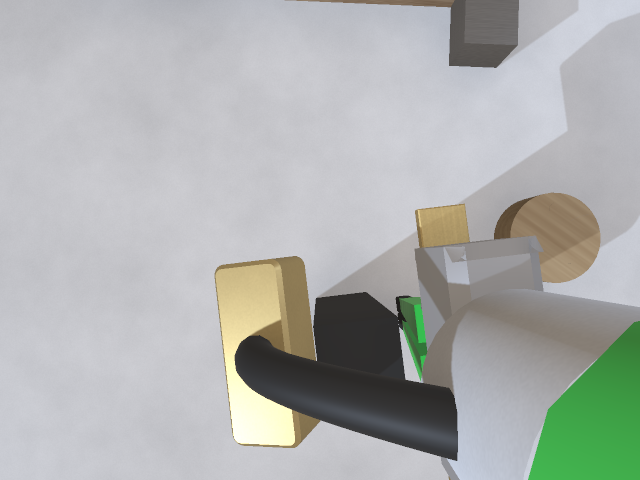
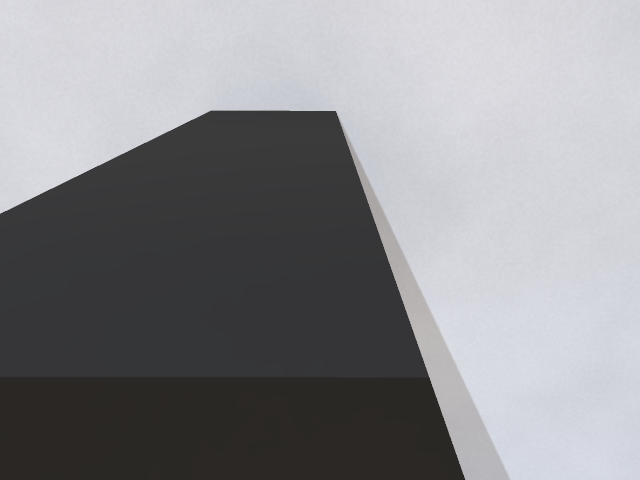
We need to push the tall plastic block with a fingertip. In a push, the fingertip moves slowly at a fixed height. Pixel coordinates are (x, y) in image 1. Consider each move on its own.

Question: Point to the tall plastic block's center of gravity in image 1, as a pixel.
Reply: (349, 332)

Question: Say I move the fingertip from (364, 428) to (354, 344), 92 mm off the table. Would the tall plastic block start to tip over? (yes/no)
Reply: yes

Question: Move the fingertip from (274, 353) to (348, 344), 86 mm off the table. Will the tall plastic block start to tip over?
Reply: Yes.
